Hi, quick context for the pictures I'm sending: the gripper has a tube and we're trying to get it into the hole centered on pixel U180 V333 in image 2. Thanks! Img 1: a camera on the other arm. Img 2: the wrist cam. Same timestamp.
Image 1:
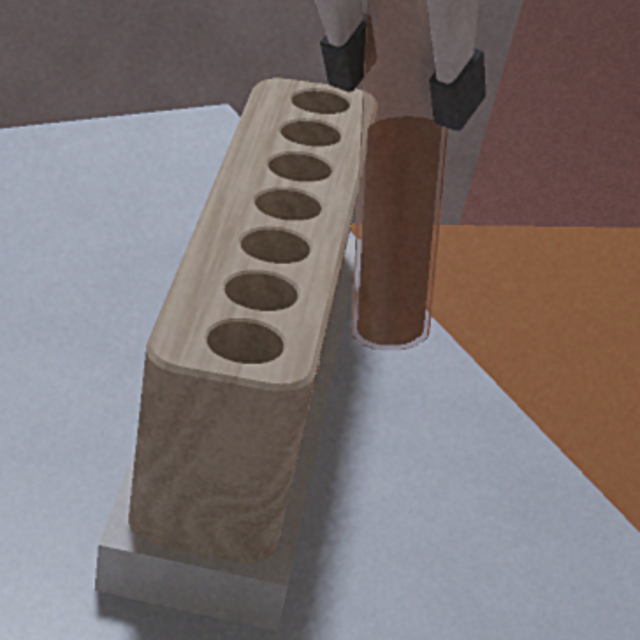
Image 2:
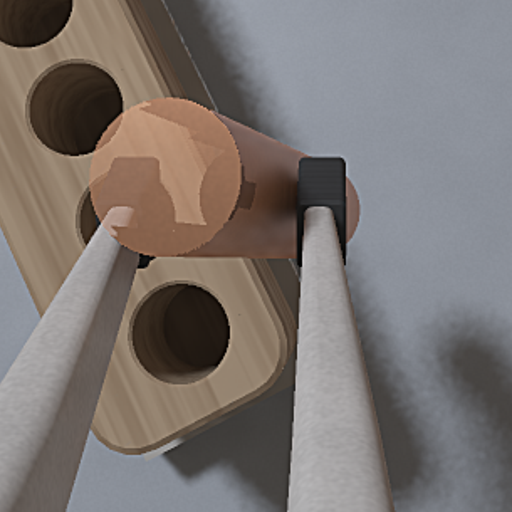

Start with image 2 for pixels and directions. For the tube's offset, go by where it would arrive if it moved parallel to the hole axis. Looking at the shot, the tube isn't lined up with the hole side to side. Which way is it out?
Right

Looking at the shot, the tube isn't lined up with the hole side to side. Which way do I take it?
Left

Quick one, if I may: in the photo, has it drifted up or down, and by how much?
Up, 25.8 mm

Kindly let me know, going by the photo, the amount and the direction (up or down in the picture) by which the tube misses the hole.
Up, 25.8 mm

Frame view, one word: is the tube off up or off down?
up

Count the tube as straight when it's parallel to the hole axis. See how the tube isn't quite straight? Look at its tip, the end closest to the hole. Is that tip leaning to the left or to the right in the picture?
Right
